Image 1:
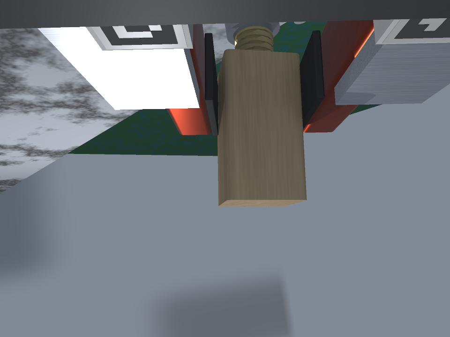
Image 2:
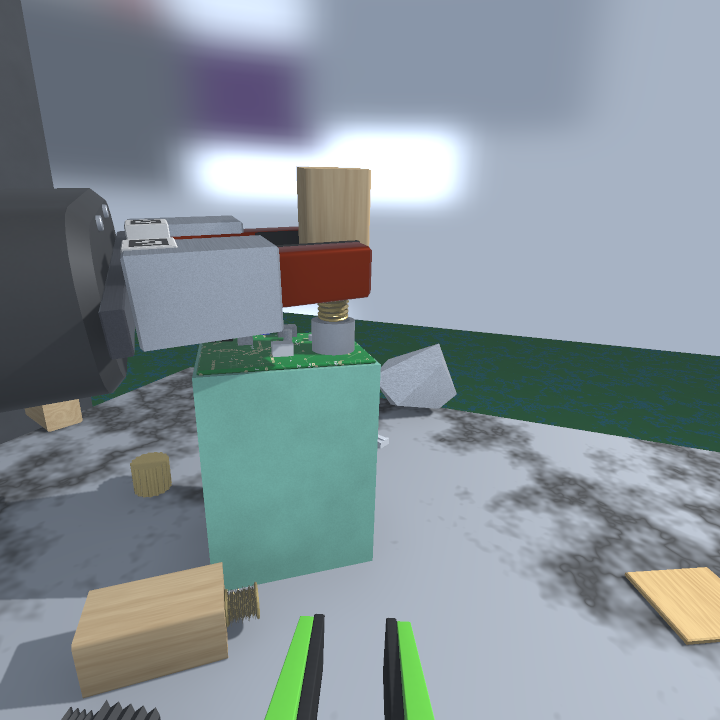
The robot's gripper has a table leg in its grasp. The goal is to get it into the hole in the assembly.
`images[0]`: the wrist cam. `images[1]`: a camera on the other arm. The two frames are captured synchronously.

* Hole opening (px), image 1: [253, 33]
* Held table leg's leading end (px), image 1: [253, 36]
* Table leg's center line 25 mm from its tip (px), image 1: [255, 93]
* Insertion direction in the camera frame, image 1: [-0.15, -0.98, 0.11]
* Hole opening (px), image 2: [333, 319]
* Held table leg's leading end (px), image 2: [333, 316]
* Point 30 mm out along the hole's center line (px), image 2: [333, 259]
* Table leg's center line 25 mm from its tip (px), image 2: [332, 267]
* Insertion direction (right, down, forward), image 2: [-0.03, 0.95, 0.30]
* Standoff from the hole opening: 1.4 mm
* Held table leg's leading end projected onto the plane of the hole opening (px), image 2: [333, 319]
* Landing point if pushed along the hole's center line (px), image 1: [253, 33]

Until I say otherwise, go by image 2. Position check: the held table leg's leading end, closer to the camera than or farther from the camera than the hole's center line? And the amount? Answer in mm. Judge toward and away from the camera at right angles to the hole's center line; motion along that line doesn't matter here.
0.1 mm closer

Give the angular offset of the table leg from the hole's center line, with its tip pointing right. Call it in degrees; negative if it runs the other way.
1

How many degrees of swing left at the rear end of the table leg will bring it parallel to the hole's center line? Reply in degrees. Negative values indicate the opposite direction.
-1

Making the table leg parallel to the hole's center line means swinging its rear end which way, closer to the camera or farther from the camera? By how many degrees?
9 deg farther

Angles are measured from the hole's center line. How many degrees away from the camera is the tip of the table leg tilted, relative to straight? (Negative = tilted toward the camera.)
9°

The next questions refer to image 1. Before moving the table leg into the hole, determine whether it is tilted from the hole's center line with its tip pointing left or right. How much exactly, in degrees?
7 deg right

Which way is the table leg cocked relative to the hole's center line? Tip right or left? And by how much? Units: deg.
7 deg right
